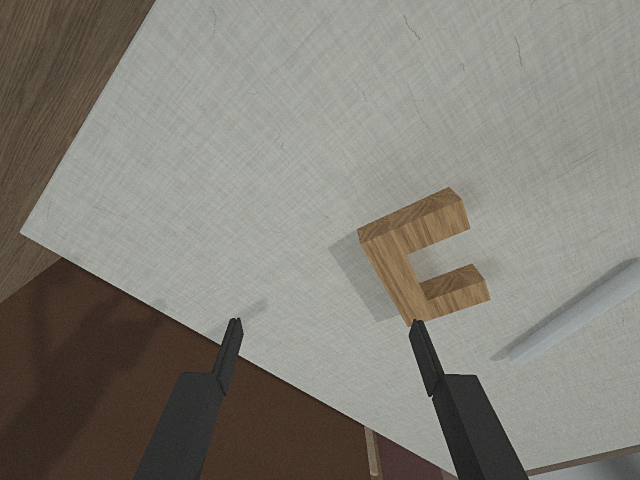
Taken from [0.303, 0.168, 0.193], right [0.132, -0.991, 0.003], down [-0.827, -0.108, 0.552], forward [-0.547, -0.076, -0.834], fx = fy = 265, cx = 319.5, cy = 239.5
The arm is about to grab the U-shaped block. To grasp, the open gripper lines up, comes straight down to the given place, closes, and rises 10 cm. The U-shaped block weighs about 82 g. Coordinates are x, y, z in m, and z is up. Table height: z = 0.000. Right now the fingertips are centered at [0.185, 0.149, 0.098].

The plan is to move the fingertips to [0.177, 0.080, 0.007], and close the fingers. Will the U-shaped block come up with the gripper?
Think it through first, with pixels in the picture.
Open fingertips: [348, 251] and [453, 253]
Their height above the table: 0.007 m
Way in: clear.
The fingers overlap it by 0.016 m from their tips.
Width at the pads: 0.035 m
Once gripped, the pads press on it about 10° from head-on.
Weight: about 82 g
Center of mass: [418, 268], 0.032 m horizontally from the middle of where it's gripped
The pads can hold that.
Answer: Yes

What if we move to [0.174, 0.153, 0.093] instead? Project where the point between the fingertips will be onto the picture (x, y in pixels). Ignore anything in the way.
[316, 330]

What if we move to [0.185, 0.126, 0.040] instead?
[355, 264]
